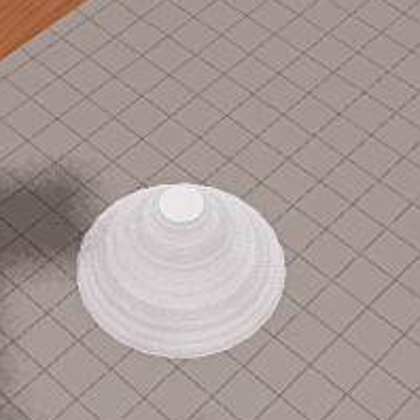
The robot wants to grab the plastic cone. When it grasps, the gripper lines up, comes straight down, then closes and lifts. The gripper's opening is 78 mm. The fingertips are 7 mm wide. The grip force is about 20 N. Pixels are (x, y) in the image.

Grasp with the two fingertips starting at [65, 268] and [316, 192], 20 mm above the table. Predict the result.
It slips out of the fingers as they lift.
